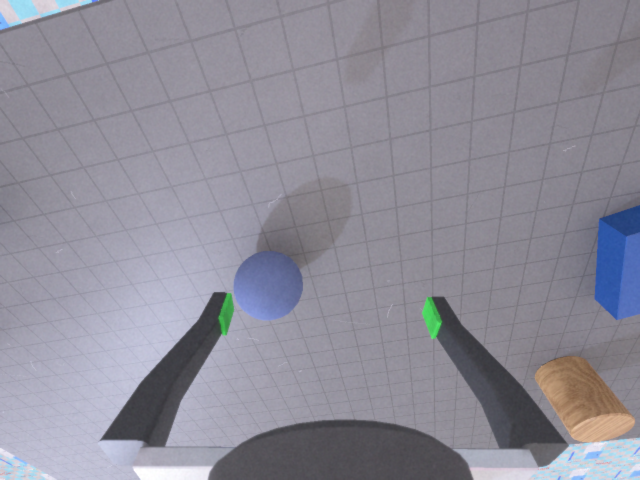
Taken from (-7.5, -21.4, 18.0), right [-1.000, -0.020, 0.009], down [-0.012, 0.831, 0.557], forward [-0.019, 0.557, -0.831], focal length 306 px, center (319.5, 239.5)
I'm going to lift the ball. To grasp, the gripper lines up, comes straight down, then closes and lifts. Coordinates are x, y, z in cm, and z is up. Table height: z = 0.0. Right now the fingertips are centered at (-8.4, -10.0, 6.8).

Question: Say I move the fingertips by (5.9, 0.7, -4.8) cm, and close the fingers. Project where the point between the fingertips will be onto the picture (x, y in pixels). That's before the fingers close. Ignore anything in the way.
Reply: (236, 256)

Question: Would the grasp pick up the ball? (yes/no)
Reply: no

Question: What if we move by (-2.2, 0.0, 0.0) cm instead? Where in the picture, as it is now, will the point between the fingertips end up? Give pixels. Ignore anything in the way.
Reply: (372, 303)

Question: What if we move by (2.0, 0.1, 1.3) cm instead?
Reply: (289, 323)
